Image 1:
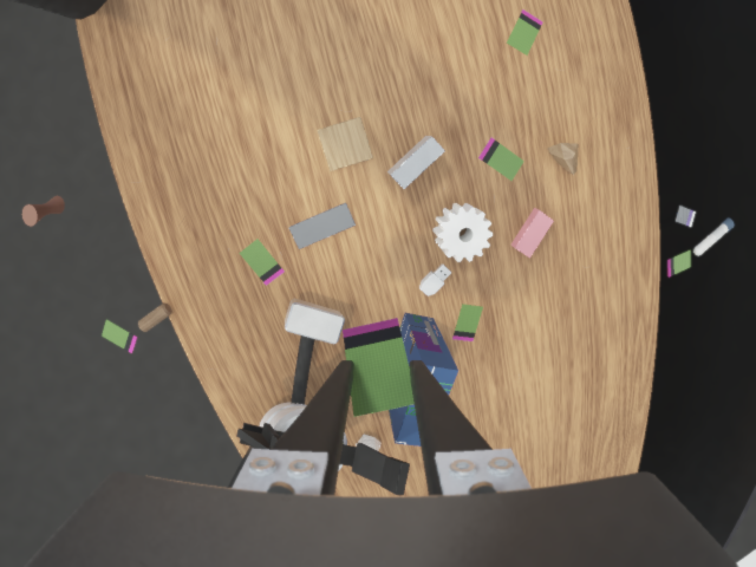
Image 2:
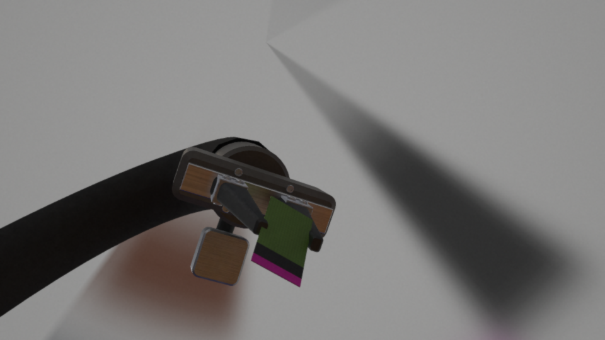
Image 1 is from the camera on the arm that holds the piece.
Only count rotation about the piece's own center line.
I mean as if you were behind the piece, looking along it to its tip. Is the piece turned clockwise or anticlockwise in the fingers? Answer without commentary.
anticlockwise
